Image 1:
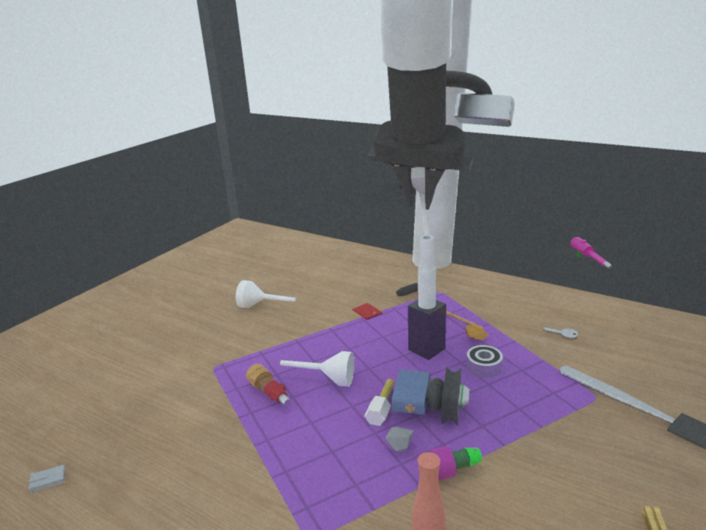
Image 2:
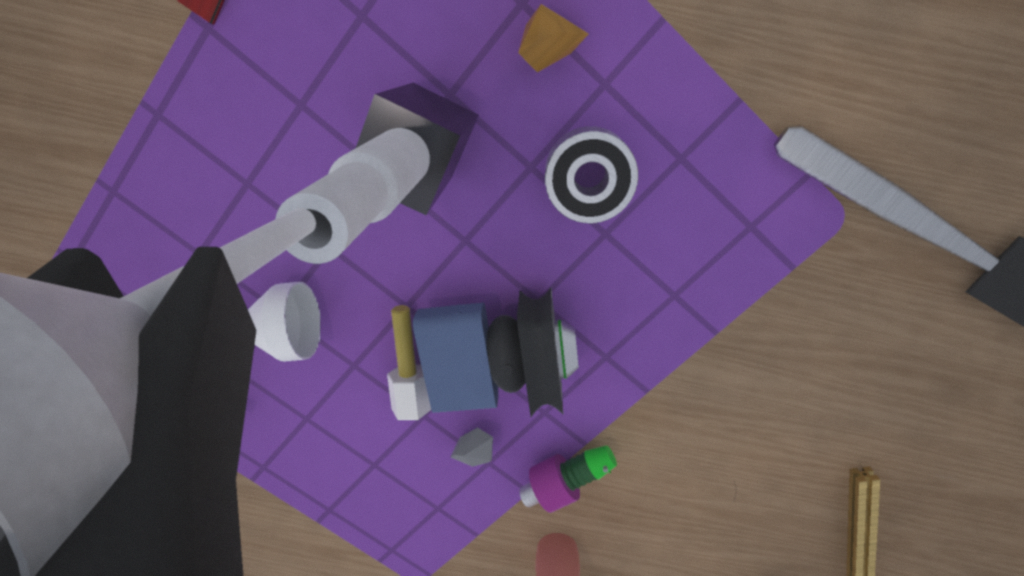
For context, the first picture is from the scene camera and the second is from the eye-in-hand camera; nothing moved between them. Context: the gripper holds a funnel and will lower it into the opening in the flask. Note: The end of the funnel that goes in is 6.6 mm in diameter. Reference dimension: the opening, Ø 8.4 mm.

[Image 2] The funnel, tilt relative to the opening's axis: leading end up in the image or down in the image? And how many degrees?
0 degrees

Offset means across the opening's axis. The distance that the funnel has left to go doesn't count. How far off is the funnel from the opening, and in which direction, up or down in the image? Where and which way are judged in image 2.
2.5 mm up

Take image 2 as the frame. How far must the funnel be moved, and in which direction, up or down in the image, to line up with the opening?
2.5 mm down

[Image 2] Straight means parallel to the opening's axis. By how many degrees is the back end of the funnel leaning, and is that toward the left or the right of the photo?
6°, toward the left.

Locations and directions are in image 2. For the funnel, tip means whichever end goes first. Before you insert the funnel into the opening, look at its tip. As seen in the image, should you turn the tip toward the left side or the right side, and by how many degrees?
The left side, 6 degrees
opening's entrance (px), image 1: [427, 237]
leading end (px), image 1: [427, 234]
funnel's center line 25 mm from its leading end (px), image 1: [424, 211]
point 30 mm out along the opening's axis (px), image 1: [427, 209]
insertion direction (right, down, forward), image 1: [0.05, 0.90, 0.44]
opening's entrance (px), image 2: [311, 229]
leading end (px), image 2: [302, 221]
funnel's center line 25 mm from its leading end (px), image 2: [224, 268]
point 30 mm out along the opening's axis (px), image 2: [238, 288]
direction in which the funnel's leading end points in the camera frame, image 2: [0.15, -0.40, 0.91]
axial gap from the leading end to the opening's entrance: 2.8 mm
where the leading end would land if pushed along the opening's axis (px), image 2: [308, 217]
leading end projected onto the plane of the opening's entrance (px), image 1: [427, 236]
